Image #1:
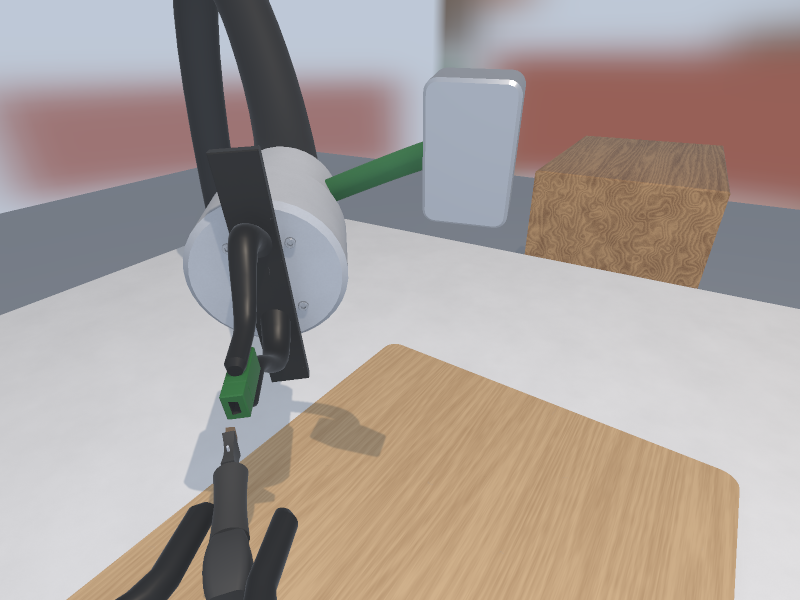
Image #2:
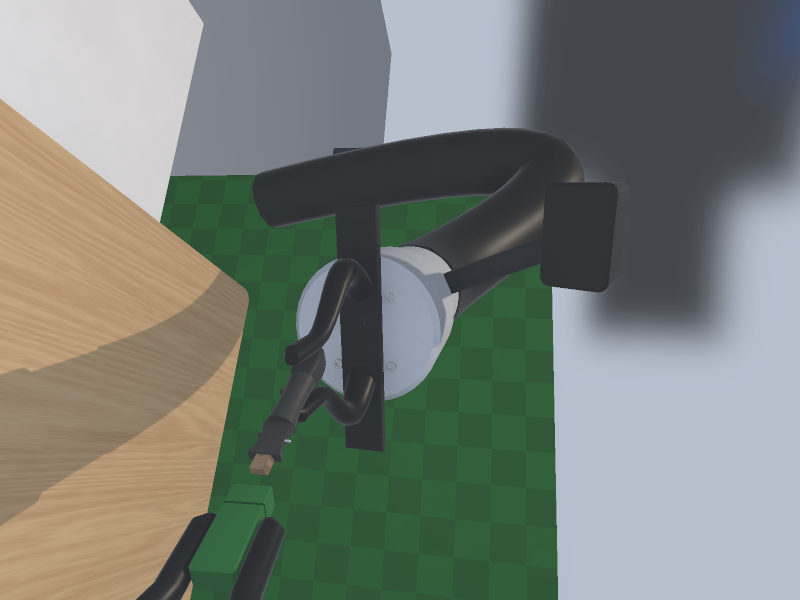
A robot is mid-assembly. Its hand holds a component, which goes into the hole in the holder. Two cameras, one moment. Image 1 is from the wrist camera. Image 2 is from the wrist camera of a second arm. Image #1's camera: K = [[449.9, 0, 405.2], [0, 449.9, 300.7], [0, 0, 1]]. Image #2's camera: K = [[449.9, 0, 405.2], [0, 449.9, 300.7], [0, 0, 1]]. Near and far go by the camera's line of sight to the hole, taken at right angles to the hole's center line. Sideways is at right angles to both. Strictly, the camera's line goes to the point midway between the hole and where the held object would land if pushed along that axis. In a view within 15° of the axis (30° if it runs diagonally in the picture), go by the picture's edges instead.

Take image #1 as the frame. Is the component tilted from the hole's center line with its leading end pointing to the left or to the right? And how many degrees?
left, 8°

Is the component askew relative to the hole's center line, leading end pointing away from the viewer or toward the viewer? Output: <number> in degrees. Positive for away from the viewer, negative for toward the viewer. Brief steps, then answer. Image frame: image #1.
Leading end at (231, 433)
30 mm back along its center line: (230, 516)
If it were straight, that would be at (208, 528)
The difference has a component of 11.1 px toward the viewer
At about 2.38 px/mm, that's 11.1 / 2.38 = 4.7 mm
Its rear end leans asin(4.7 / 30) = 9° that way, so its leading end points away from the viewer
So: +9

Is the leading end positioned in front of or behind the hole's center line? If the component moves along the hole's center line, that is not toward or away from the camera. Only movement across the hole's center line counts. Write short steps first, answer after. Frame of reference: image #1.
Image #1: leading end at (231, 433), hole at (235, 407)
Image #2: leading end at (257, 471), hole at (254, 494)
Let g be the gap along the axis, d the offset away from image #1's camera, and s the offset to the right in image #1
s ≈ 0.8 mm
In image #1 it looks 7.4 mm out along the axis: 0.73 g + 0.68 d = 7.4
In image #2 it looks 5.6 mm out along the axis: 0.77 g - 0.48 d + 0.43 s = 5.6
Solving: g = 8.2 mm, d = 2.1 mm
So: behind
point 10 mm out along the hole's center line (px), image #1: (228, 432)
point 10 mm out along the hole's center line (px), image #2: (267, 467)
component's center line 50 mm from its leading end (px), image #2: (314, 356)
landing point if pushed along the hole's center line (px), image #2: (246, 494)
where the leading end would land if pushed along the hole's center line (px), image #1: (236, 412)

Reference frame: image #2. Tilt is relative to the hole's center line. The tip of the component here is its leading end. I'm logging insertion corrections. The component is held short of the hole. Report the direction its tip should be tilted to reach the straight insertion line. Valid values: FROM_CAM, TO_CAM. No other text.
TO_CAM

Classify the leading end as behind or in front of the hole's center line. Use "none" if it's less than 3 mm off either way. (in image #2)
none

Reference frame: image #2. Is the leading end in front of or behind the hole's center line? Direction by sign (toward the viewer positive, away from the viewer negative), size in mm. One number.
-1.0
